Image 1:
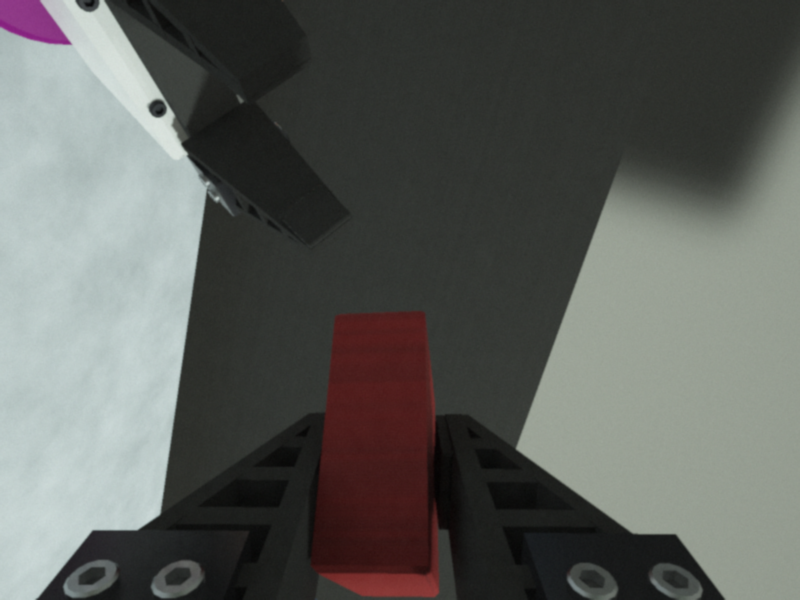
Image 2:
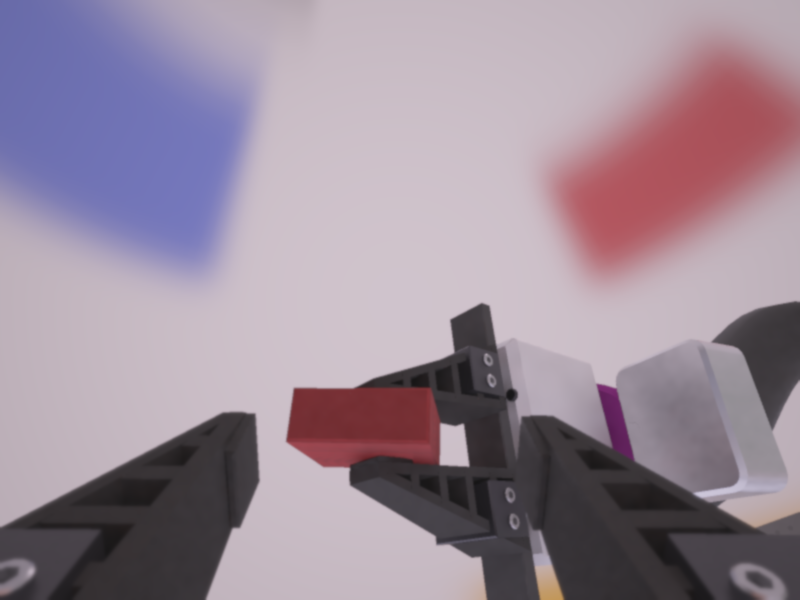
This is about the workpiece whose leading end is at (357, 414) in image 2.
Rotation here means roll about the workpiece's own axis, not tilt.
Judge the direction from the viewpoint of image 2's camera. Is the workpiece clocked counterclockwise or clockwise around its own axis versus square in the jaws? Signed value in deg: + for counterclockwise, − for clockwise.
-7
